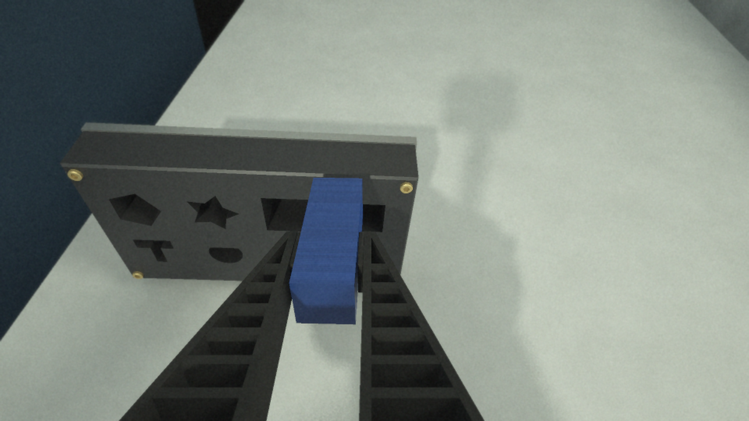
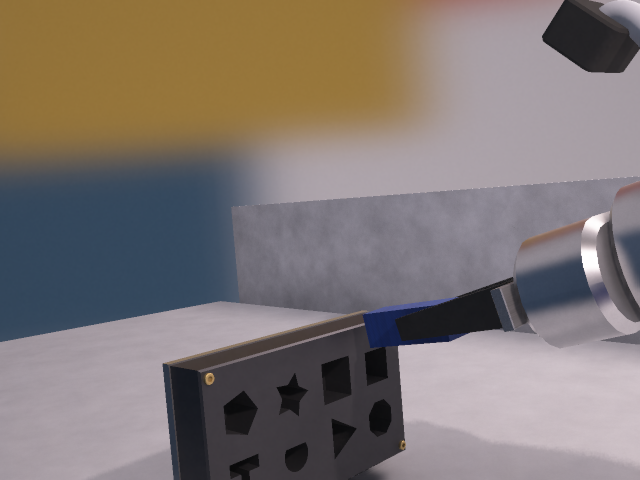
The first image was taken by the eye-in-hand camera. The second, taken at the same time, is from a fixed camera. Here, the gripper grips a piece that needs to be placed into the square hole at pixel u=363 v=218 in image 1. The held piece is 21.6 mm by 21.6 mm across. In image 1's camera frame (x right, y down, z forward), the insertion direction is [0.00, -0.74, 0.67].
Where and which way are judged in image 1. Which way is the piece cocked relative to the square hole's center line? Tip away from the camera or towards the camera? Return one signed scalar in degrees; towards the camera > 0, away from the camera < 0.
-9
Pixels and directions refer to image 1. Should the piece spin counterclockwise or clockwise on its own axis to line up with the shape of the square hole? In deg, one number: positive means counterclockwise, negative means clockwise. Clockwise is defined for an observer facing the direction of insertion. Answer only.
-3
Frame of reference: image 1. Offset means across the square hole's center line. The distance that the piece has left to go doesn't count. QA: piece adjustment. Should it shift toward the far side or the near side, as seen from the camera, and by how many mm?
Far side, 29.2 mm
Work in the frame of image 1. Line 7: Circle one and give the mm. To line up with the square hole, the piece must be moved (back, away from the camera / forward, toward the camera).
Back, away from the camera, 29.2 mm
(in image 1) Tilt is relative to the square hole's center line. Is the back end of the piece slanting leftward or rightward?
It slants leftward.
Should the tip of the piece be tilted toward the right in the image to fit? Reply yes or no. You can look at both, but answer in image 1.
no
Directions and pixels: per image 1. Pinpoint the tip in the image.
(338, 197)
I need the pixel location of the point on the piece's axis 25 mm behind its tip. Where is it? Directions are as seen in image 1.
(333, 233)
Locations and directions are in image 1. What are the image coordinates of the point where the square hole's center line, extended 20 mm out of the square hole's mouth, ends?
(362, 248)
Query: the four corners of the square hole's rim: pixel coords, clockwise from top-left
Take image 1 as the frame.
(342, 203), (385, 205), (382, 232), (342, 230)
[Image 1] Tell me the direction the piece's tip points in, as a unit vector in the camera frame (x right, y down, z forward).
[0.03, -0.63, 0.78]
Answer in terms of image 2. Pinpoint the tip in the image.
(377, 327)
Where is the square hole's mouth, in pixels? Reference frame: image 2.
(376, 365)
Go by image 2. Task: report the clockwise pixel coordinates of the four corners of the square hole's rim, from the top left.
(364, 352), (385, 346), (387, 377), (367, 385)
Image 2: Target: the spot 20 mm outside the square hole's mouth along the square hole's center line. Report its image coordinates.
(400, 368)
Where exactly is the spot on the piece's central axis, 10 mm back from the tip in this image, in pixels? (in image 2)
(389, 325)
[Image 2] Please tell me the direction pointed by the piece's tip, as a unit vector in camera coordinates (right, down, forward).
[-0.68, 0.16, 0.72]
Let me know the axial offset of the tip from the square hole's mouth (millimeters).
13.5
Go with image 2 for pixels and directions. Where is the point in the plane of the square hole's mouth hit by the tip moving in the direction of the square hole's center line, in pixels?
(361, 325)
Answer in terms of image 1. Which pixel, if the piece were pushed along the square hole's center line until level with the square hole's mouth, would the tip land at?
(340, 177)
